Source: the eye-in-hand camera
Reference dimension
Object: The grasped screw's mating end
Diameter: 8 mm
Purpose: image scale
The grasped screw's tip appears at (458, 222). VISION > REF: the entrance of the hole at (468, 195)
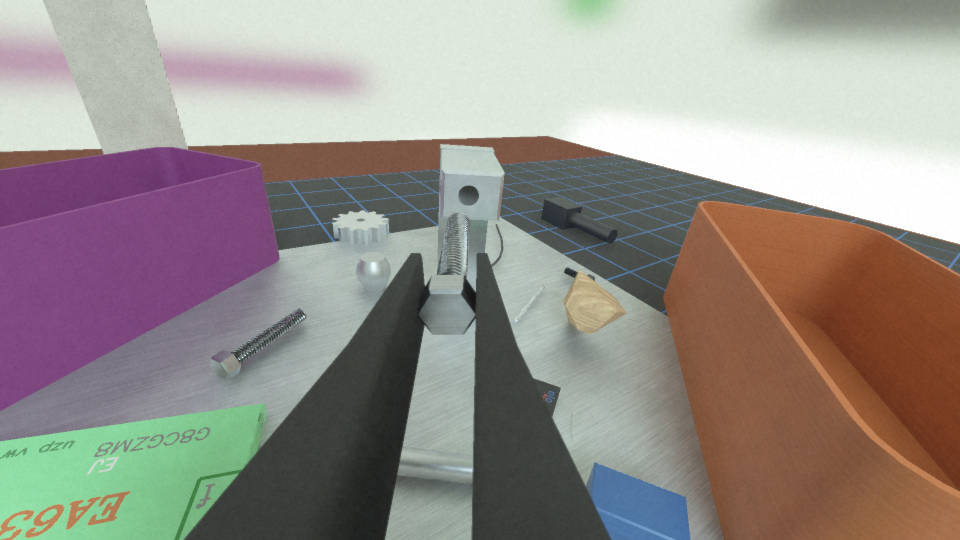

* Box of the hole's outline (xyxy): [458, 185, 479, 205]
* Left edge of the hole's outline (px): (458, 197)
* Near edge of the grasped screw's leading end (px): (457, 211)
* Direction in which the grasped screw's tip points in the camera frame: [0.00, -0.49, 0.87]
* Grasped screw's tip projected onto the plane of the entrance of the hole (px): (455, 186)
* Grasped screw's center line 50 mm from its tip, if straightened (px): (467, 303)

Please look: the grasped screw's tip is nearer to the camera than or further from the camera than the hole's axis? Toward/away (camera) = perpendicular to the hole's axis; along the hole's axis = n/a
Nearer

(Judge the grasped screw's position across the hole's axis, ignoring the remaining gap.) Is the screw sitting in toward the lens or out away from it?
in
